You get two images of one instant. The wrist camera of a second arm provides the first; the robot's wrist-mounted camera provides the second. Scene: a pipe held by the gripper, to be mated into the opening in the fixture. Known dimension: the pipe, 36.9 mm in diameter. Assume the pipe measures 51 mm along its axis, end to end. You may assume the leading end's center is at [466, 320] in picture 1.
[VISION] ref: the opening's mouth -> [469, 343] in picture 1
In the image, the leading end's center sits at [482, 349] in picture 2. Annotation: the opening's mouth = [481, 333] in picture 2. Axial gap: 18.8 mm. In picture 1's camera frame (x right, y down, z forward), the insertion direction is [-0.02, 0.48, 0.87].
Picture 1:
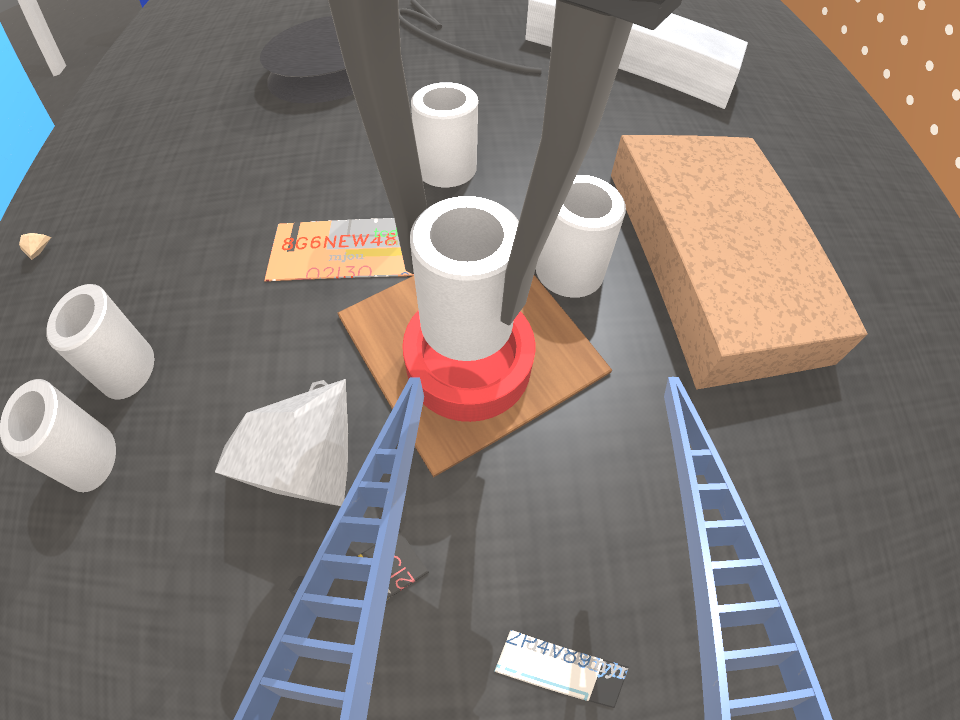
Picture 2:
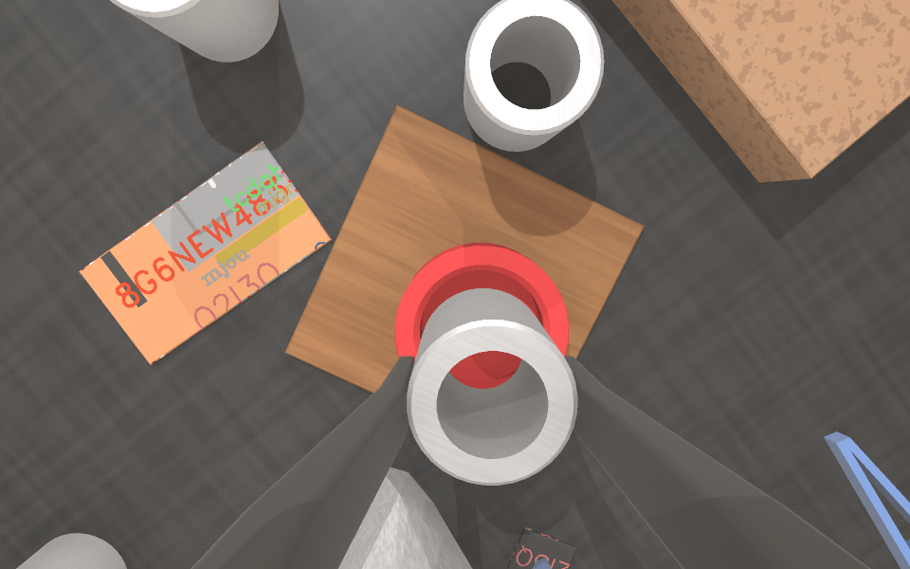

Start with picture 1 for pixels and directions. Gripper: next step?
It's lined up and straight, so slide it straight in.
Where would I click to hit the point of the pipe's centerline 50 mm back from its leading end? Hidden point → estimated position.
[466, 236]
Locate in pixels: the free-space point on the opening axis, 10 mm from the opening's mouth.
[469, 330]
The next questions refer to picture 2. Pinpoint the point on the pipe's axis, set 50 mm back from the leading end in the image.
[492, 403]
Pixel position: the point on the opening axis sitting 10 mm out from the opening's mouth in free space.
[483, 339]
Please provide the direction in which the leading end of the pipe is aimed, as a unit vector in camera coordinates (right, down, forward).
[0.00, -0.12, 0.99]
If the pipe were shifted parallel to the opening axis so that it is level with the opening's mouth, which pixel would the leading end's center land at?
[480, 336]
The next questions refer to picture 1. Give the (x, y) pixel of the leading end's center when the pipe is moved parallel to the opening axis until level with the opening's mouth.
[466, 344]
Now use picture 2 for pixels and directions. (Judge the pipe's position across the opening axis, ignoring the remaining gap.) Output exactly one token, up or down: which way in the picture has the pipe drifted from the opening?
down
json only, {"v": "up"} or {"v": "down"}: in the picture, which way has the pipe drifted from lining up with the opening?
{"v": "down"}
